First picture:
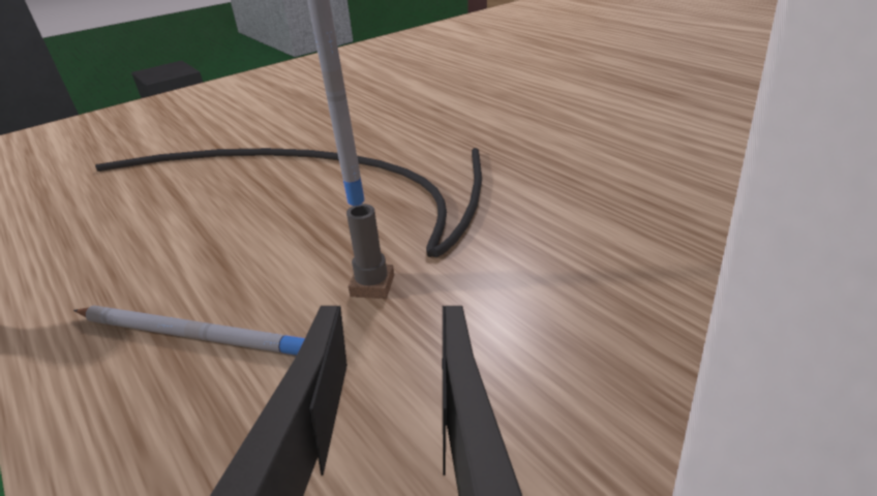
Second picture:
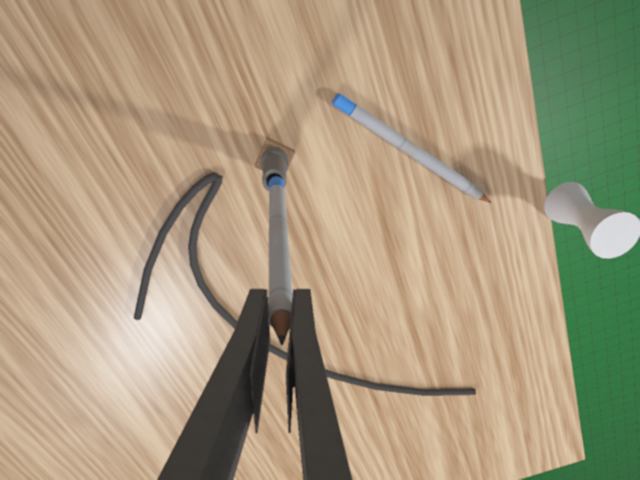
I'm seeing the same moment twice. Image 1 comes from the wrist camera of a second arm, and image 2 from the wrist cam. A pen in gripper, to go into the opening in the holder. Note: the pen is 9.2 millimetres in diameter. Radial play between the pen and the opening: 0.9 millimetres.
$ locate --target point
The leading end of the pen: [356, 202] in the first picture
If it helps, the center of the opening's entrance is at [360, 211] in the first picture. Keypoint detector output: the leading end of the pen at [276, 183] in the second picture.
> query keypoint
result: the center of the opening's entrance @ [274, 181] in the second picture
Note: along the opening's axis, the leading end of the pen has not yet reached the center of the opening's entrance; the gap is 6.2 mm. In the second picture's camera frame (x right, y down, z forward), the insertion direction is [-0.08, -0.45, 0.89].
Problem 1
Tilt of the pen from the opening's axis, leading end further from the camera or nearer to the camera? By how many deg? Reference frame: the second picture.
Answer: nearer, 1 deg
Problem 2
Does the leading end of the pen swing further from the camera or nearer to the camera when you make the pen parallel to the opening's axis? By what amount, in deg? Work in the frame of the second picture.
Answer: further, 1 deg
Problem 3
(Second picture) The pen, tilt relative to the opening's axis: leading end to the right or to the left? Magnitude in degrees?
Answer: left, 1 deg
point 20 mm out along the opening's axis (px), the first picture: [355, 178]
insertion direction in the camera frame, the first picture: [0.05, 0.81, 0.59]
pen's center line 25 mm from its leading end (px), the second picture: [277, 198]
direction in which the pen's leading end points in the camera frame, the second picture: [-0.10, -0.46, 0.88]
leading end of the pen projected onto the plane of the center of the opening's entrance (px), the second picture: [276, 179]
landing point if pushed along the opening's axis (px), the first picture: [358, 212]
